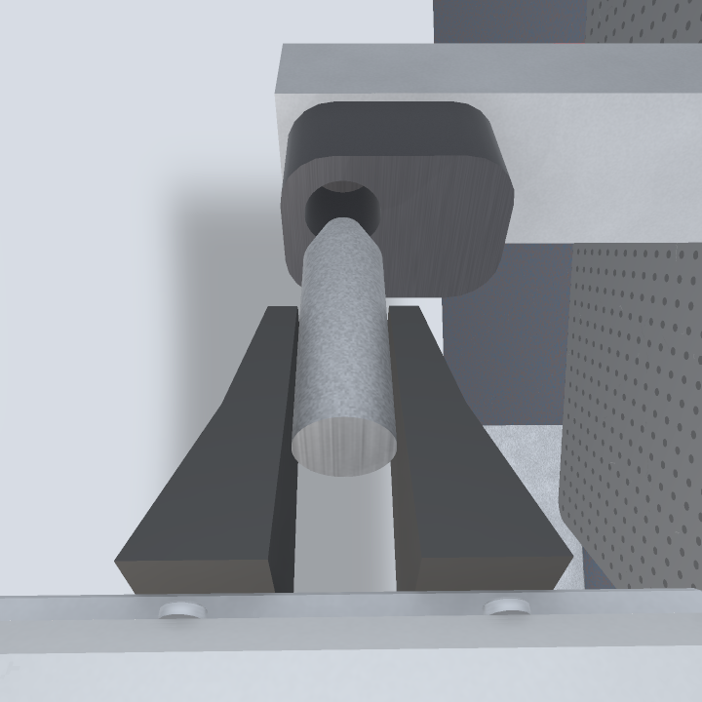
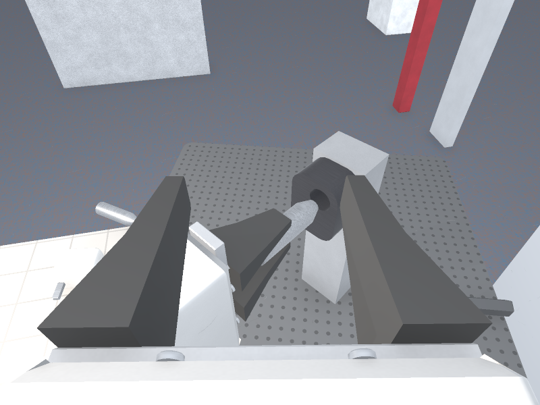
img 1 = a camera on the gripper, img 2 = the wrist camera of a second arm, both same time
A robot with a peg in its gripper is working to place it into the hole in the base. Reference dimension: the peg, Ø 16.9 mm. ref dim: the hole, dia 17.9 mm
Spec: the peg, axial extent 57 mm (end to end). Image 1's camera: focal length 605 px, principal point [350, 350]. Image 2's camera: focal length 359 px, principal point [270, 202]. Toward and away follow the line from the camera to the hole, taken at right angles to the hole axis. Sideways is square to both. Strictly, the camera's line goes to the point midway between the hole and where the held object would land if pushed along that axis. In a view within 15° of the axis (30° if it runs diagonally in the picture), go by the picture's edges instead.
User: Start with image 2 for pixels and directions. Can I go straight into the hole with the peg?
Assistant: Yes. It's lined up and straight, so guide it straight in.
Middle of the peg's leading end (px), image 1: [342, 234]
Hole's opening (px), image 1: [342, 214]
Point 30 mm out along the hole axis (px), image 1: [343, 301]
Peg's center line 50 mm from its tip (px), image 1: [344, 412]
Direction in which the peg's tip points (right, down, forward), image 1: [-0.01, -0.73, 0.68]
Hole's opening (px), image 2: [319, 200]
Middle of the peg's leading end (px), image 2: [313, 205]
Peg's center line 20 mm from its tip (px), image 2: [294, 221]
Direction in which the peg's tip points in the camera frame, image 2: [0.69, -0.52, 0.51]
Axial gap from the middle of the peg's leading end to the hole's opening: 7.5 mm
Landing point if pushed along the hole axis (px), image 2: [319, 199]
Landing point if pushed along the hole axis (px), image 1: [342, 215]
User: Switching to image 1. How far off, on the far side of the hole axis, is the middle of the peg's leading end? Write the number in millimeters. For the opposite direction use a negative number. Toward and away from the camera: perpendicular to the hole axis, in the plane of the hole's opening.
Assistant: 0.0
